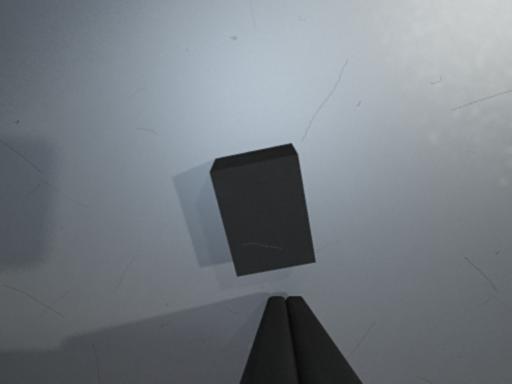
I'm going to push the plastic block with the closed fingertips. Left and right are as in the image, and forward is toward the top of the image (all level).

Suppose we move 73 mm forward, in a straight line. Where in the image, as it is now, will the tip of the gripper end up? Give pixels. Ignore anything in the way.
(294, 87)

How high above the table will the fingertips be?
4 mm

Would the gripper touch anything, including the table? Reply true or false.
true
